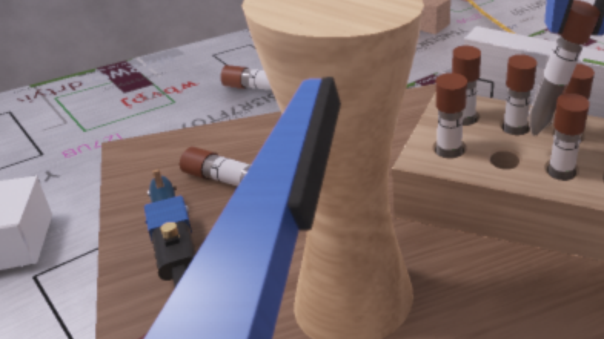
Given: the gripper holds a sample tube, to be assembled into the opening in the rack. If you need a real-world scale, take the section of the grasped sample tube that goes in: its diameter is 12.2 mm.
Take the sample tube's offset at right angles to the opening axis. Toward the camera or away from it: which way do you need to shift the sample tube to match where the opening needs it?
Toward
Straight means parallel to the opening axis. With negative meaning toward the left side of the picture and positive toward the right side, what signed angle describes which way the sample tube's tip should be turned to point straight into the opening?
+11°
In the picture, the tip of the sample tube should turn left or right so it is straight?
right
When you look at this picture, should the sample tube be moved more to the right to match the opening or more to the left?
left
